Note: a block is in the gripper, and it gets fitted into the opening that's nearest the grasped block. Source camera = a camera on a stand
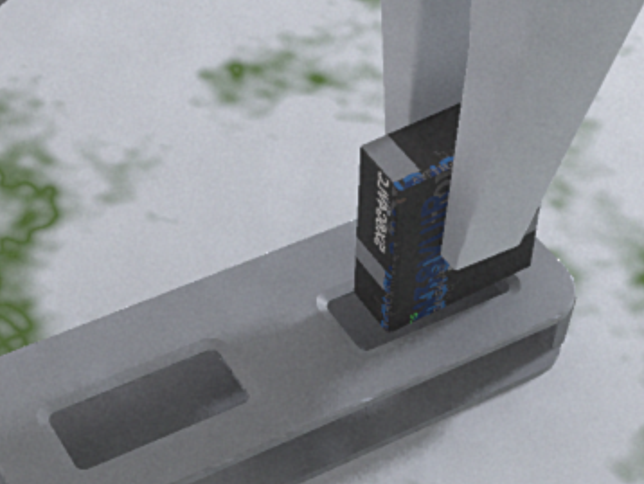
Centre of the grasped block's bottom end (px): (442, 277)
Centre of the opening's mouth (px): (419, 293)
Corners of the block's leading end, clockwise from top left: (351, 289), (494, 223), (533, 264), (387, 334)
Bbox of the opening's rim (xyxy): [323, 239, 514, 349]
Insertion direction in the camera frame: [-0.02, 0.72, 0.69]
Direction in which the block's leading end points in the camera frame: [0.05, 0.69, 0.72]
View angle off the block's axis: 41°
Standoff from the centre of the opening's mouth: 2.8 mm
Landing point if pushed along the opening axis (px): (440, 287)
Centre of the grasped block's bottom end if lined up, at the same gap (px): (421, 283)
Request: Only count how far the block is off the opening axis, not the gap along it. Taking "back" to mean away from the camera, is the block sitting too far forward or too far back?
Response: too far back
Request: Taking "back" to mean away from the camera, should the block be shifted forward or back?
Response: forward
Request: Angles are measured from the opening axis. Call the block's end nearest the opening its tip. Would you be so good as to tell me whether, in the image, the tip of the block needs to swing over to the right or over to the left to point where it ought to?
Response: It needs to swing 3° over to the left.
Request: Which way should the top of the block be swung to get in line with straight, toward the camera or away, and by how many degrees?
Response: Away from the camera, 3°
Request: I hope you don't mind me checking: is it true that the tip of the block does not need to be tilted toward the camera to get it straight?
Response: No
